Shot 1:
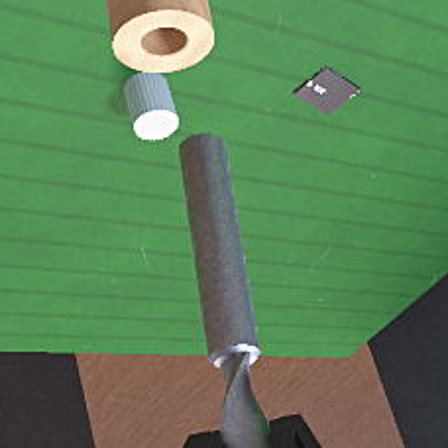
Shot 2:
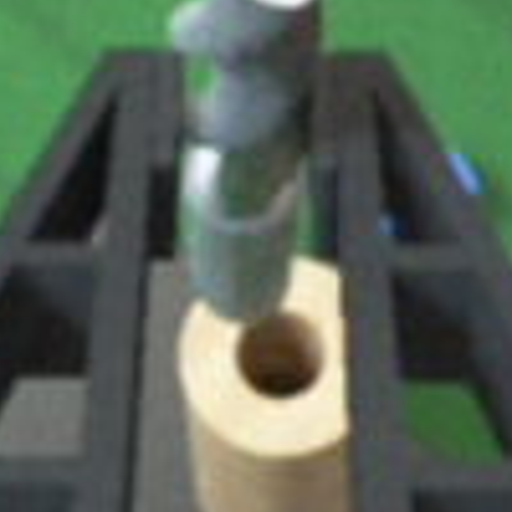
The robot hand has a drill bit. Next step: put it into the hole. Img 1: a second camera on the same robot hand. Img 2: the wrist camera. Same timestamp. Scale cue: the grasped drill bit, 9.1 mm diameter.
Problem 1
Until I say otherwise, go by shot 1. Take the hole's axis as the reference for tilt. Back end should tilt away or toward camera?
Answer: away
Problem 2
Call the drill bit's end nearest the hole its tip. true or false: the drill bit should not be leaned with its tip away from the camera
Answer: true
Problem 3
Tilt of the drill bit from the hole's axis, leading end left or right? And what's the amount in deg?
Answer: 1° right
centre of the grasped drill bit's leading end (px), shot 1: (201,144)
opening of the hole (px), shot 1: (164,42)
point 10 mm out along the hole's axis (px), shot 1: (171,86)
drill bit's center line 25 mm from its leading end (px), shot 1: (219,256)
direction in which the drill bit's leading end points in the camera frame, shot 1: [-0.17, -0.91, 0.37]
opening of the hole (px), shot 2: (281,354)
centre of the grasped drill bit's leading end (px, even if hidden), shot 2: (243,278)
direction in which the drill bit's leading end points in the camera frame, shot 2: [-0.01, 0.32, 0.95]
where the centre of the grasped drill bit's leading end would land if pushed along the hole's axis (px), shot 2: (245,344)
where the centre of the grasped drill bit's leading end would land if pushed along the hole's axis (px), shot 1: (183,42)
